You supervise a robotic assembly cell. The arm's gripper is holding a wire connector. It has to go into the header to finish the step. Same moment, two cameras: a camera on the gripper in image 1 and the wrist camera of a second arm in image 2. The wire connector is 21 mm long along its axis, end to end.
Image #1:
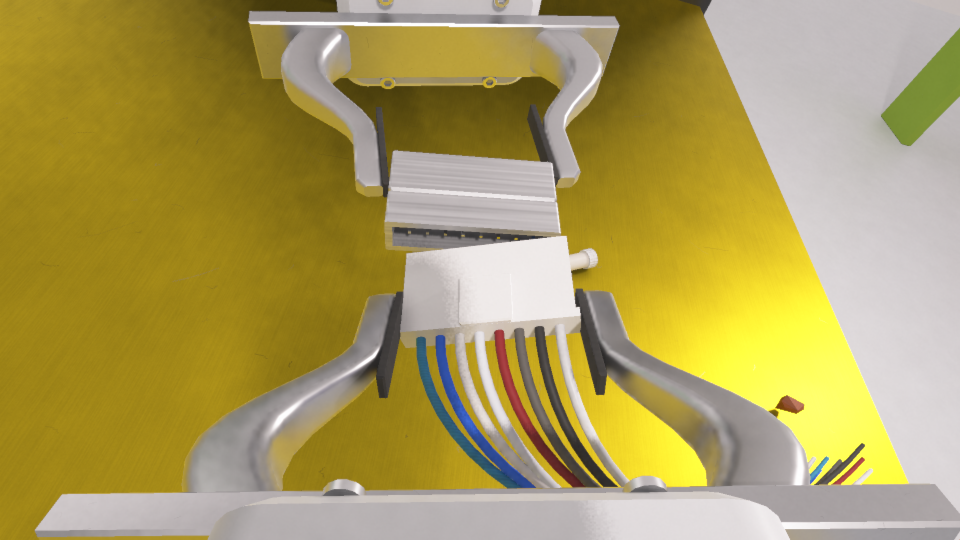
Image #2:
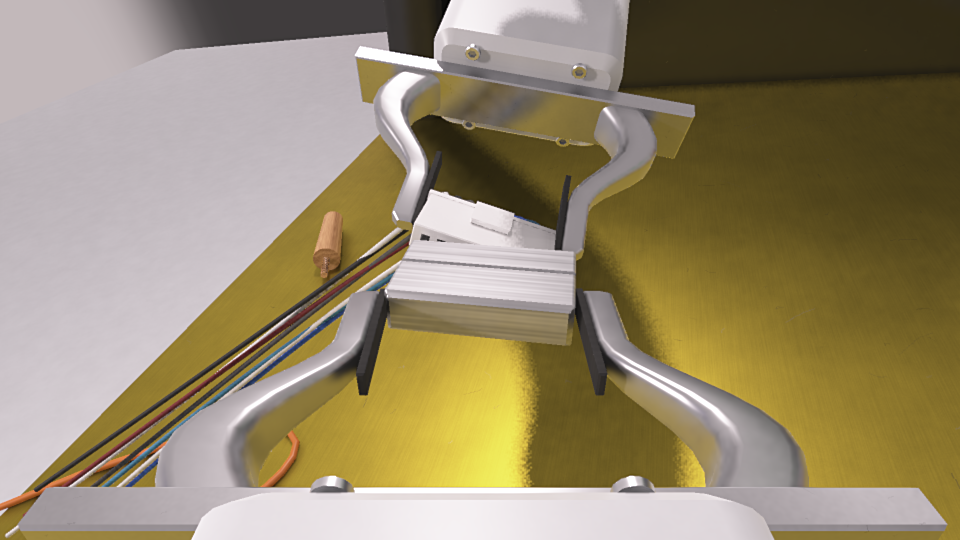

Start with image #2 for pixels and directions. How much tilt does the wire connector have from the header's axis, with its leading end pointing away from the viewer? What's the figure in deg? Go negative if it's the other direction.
0
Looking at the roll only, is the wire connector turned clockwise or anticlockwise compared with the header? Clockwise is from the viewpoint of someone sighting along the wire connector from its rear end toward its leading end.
Anticlockwise
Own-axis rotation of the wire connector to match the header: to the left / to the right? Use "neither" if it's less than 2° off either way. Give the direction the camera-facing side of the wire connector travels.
Left
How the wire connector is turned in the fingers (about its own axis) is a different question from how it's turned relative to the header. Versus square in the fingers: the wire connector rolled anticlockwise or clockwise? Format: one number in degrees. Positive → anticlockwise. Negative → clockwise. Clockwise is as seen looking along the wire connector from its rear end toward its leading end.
8
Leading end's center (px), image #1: (487, 252)
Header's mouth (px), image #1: (472, 241)
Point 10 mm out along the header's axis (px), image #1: (472, 276)
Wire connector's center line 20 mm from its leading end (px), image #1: (489, 328)
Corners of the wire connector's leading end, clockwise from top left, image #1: (406, 252), (566, 234), (567, 252), (414, 268)
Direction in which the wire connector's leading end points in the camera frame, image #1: [-0.01, -0.82, 0.57]
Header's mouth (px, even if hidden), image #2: (492, 264)
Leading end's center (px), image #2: (479, 257)
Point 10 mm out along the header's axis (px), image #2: (497, 245)
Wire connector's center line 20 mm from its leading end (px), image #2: (490, 222)
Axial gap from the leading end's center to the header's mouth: 3.0 mm
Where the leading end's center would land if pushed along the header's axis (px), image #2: (478, 262)
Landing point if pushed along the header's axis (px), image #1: (487, 242)
